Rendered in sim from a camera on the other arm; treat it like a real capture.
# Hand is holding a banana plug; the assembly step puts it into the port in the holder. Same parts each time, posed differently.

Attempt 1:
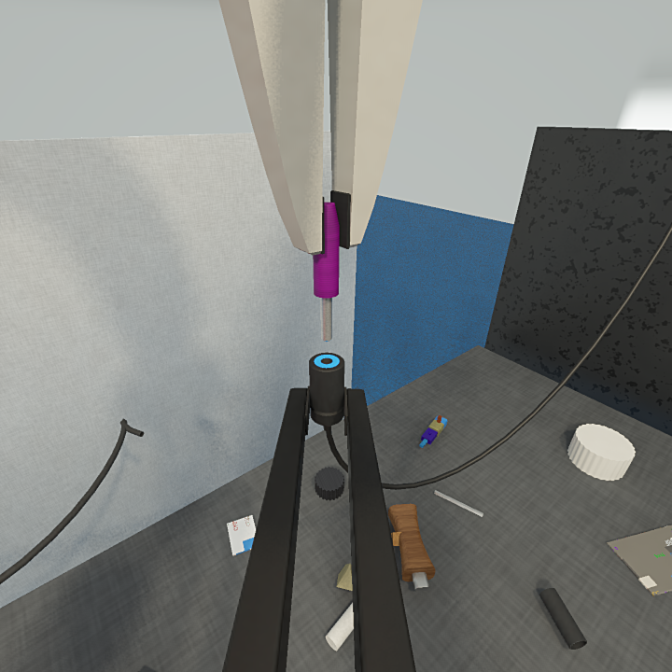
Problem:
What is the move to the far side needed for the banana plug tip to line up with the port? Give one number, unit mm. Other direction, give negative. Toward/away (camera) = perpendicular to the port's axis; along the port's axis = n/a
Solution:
0.0
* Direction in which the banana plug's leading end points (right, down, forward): [0.00, 0.89, 0.47]

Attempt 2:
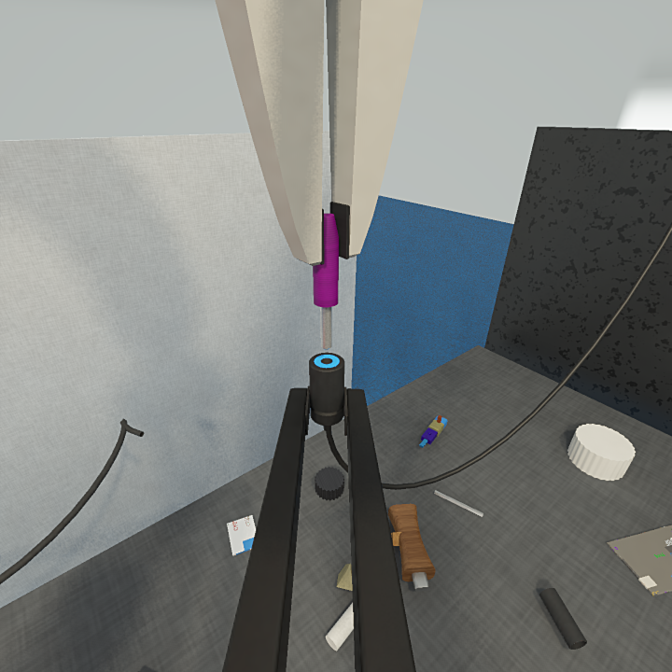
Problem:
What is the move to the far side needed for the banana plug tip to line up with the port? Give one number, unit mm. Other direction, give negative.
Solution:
0.0
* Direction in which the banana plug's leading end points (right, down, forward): [0.01, 0.89, 0.46]

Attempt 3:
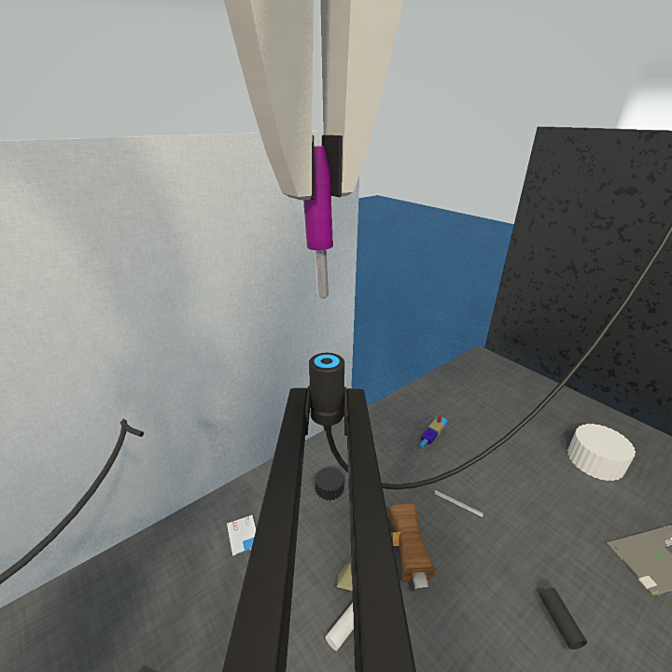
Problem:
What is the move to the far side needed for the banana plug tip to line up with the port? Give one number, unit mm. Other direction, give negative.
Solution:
-2.7
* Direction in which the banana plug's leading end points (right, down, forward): [0.05, 0.87, 0.49]

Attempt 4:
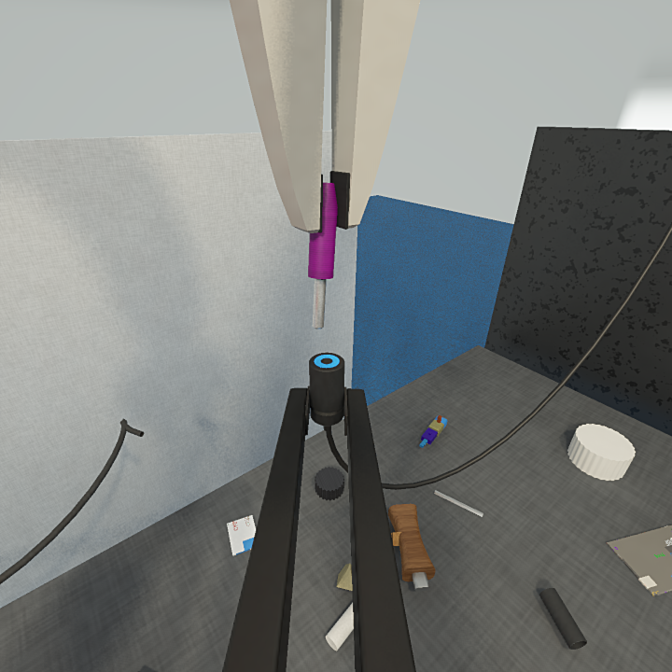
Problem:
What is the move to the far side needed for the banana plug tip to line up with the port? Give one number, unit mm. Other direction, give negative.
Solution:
+2.5
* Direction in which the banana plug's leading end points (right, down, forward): [-0.06, 0.95, 0.31]

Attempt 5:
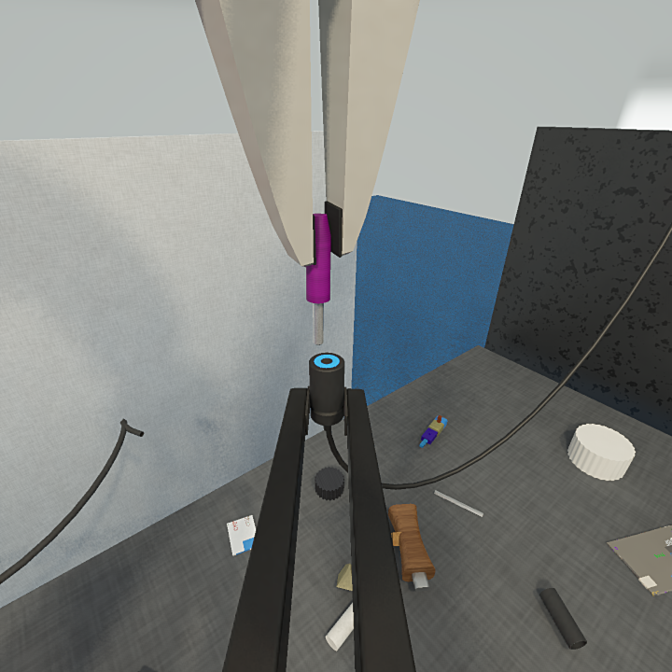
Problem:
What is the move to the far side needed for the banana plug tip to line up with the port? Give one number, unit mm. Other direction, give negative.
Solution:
-5.3
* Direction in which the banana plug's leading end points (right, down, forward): [-0.01, 0.90, 0.43]

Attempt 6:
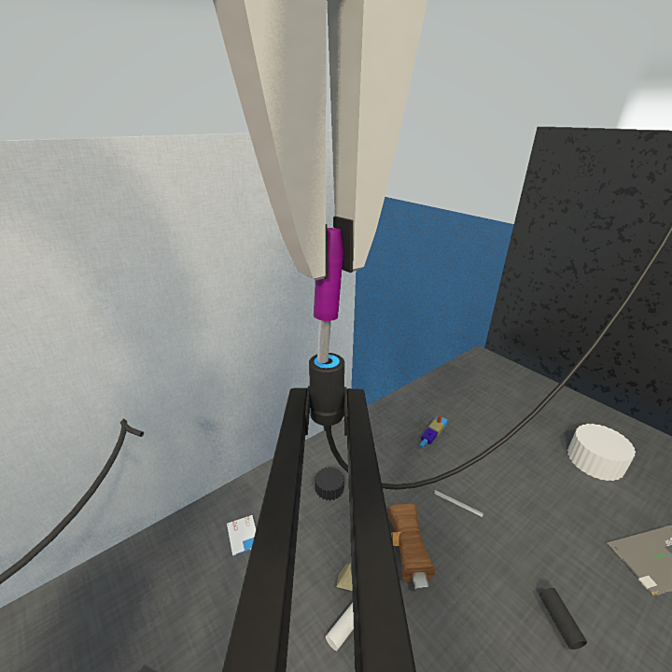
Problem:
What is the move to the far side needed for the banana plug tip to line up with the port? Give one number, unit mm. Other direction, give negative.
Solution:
+2.9
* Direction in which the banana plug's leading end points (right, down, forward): [-0.07, 0.90, 0.42]

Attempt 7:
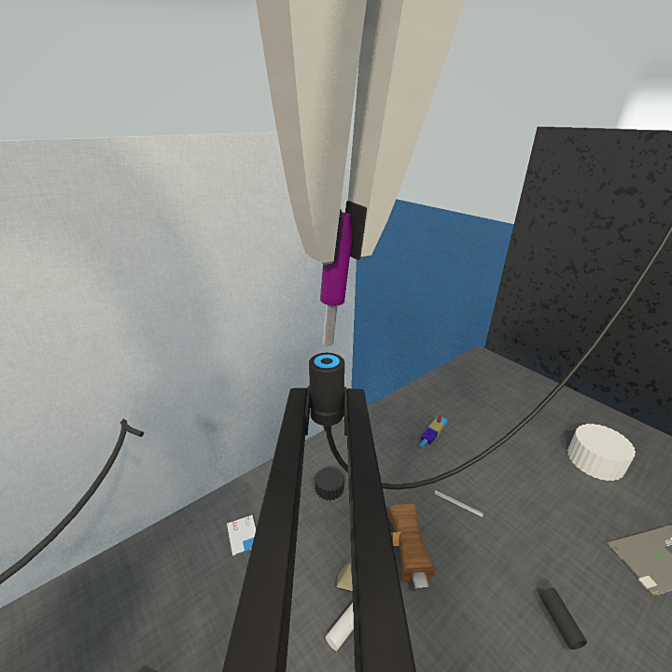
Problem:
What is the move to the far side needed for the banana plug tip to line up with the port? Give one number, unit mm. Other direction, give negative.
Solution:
-1.5
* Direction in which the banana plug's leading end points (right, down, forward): [-0.09, 0.86, 0.51]

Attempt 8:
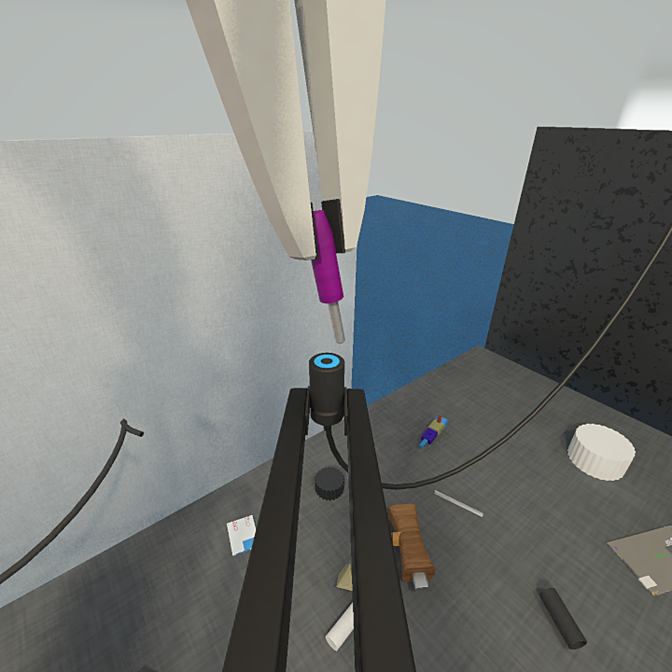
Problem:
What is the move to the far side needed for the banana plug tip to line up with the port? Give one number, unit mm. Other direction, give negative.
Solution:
-2.1
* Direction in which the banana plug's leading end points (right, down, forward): [0.18, 0.86, 0.48]
